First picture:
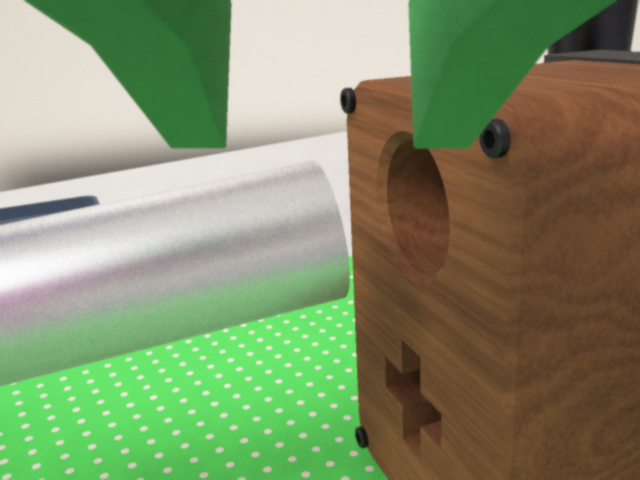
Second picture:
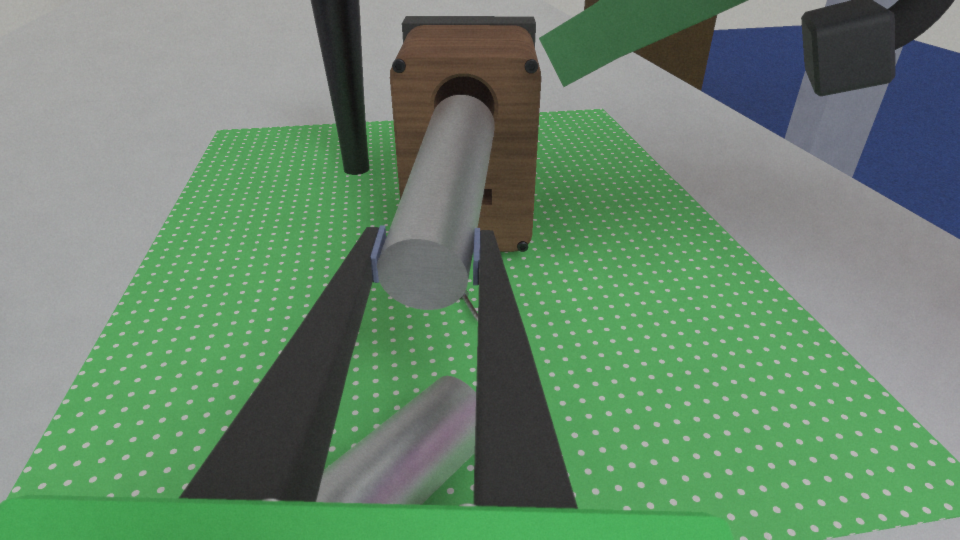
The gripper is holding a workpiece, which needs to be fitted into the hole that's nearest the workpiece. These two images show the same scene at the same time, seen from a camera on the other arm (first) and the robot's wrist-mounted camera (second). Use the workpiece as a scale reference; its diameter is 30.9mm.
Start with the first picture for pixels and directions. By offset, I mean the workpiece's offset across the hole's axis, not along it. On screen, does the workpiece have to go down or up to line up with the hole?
Up
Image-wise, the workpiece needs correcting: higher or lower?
Higher
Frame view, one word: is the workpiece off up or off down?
down
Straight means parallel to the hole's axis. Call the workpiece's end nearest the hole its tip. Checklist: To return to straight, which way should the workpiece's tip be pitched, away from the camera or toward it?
The tip should be pitched 6° away from the camera.
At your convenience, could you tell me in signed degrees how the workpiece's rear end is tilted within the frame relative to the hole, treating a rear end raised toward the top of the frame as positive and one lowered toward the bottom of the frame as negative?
-3°
